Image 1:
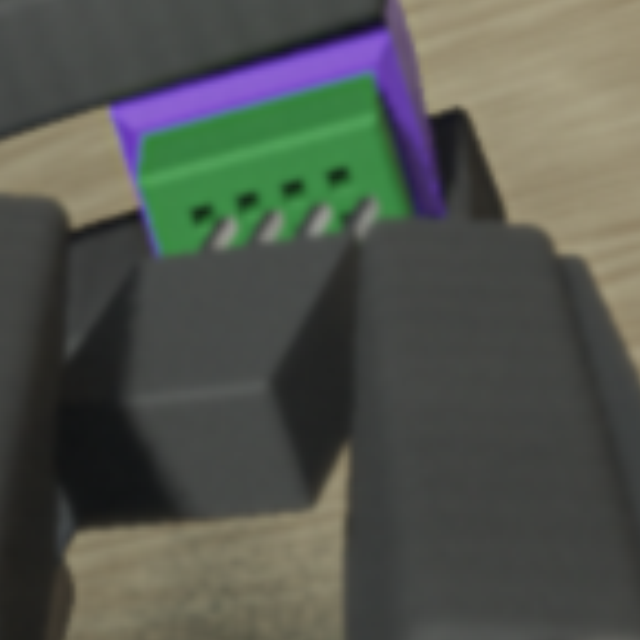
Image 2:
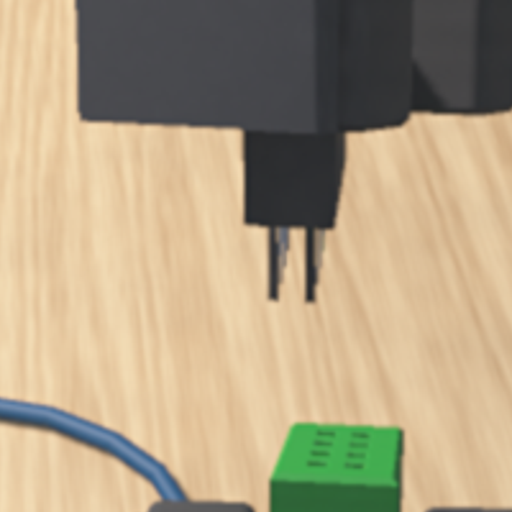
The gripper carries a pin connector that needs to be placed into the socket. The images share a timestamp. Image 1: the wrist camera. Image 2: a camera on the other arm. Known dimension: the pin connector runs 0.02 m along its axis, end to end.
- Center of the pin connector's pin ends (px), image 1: (305, 236)
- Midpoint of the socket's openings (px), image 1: (278, 220)
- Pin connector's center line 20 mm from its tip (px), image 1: (168, 462)
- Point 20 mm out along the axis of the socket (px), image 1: (280, 389)
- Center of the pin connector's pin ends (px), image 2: (297, 273)
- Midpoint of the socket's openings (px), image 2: (341, 448)
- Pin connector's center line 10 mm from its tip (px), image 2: (297, 143)
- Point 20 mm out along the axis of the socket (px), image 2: (347, 164)
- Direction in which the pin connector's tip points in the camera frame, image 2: [0.00, 0.90, 0.43]
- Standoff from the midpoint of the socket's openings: 11.9 mm
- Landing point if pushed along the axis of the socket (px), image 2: (294, 436)
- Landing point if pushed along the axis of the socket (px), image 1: (302, 148)

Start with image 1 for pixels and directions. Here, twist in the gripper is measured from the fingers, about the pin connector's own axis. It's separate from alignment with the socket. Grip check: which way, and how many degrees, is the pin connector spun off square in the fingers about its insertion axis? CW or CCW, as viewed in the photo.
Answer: CCW 21°

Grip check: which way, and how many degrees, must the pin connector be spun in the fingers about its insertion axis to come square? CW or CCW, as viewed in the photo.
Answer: CW 21°

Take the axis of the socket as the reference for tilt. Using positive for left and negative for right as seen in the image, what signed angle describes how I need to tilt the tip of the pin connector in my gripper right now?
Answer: 18°

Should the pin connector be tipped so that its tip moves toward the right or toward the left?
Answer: Its tip should move toward the left.

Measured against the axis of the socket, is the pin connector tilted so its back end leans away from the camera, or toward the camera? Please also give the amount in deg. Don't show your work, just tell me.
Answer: Away, 6 deg

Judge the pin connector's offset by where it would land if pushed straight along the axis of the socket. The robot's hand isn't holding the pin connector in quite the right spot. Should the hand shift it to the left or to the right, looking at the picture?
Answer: It should shift it to the left.

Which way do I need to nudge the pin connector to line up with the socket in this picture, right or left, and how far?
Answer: Left, 1.4 mm

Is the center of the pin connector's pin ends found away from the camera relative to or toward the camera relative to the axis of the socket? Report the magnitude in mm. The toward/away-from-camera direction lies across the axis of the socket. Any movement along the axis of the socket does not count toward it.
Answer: Toward, 4.1 mm

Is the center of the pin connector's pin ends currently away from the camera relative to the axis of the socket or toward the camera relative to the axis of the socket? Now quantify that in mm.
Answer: Toward, 4.1 mm

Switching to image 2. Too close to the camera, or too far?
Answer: Too far.

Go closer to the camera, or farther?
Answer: Closer.
